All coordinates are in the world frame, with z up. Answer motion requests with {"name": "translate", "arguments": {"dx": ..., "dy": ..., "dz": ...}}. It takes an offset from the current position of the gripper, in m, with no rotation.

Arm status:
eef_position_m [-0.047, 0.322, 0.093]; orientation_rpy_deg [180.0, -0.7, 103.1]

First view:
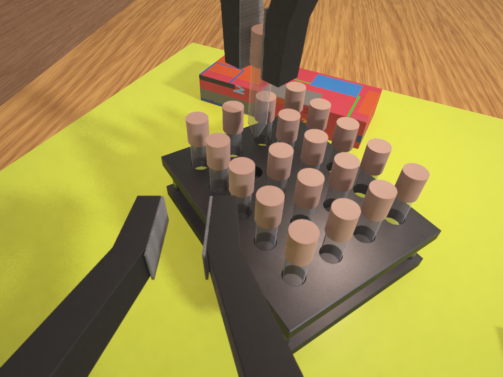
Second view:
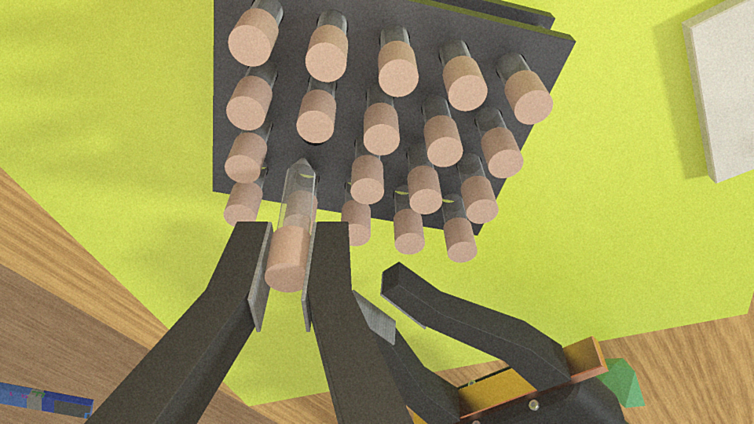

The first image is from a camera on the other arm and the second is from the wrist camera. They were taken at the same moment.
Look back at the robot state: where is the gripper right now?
[-0.047, 0.322, 0.093]
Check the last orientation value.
[180.0, -0.7, 103.1]
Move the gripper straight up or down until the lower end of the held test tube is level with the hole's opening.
{"name": "translate", "arguments": {"dx": 0.000, "dy": 0.000, "dz": -0.023}}
